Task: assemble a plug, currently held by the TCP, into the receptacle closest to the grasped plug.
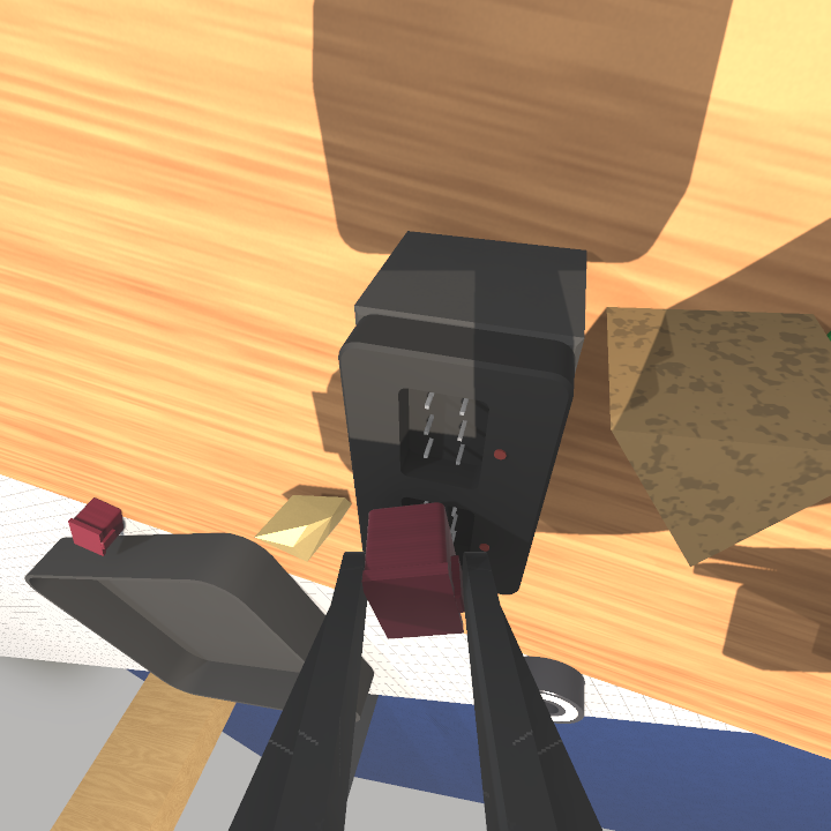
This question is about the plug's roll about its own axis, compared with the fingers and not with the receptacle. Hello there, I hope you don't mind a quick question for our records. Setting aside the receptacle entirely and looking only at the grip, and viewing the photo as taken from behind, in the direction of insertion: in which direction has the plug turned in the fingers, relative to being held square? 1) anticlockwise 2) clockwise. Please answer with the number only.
1

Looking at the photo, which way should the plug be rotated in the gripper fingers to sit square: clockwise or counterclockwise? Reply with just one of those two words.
clockwise

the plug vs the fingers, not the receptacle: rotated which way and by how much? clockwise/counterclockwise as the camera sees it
counterclockwise, 10°

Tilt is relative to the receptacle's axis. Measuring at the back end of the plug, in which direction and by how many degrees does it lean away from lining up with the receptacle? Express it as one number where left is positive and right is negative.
-15°

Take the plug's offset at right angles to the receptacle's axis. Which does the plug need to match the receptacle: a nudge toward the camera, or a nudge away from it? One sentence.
It needs a nudge away from the camera.

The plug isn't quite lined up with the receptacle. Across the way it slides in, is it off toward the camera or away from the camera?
toward

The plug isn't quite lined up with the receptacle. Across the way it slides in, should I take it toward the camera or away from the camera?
away

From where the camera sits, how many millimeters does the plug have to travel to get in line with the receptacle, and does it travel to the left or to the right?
4 mm, to the right

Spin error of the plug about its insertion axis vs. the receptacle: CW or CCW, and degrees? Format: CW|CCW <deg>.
CCW 10

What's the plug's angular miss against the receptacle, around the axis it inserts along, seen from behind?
10 degrees counterclockwise

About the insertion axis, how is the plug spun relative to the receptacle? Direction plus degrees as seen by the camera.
CCW 10°
